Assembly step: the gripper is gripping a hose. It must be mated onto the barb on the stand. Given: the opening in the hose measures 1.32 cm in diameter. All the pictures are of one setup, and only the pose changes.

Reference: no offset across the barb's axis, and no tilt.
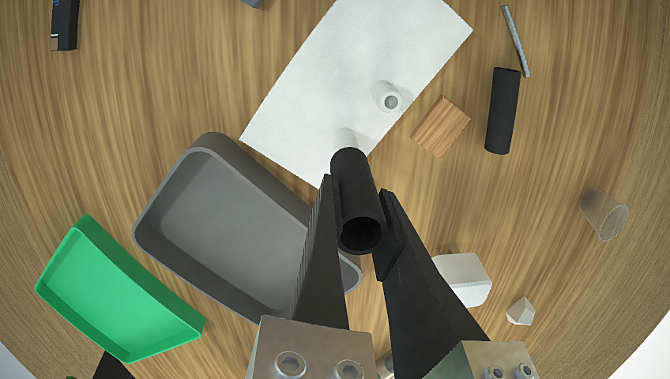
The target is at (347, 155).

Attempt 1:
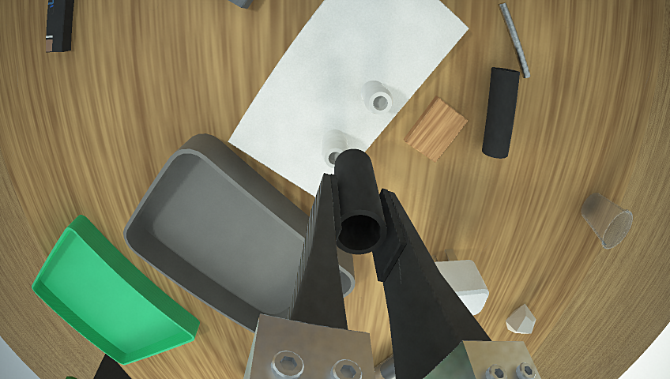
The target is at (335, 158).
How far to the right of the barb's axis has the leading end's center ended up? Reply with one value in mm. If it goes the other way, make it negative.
7.5
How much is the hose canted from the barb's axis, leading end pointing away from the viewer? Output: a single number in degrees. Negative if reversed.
1
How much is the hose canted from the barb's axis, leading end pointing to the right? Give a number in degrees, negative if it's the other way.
2
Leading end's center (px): (353, 166)
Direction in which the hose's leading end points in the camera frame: [0.01, -0.47, 0.88]
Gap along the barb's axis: 4.9 mm

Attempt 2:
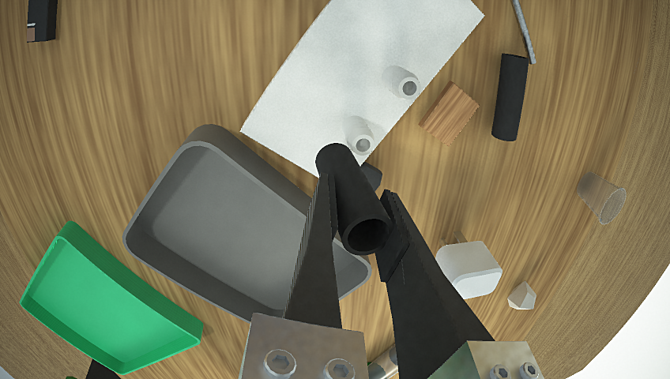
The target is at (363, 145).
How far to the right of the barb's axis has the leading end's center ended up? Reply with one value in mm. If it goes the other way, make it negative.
-14.1
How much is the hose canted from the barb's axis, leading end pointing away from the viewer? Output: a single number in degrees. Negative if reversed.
-4
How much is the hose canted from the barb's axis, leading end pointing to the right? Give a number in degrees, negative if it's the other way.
-5
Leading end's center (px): (334, 160)
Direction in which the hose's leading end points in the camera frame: [-0.21, -0.53, 0.82]
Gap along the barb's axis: 2.3 mm
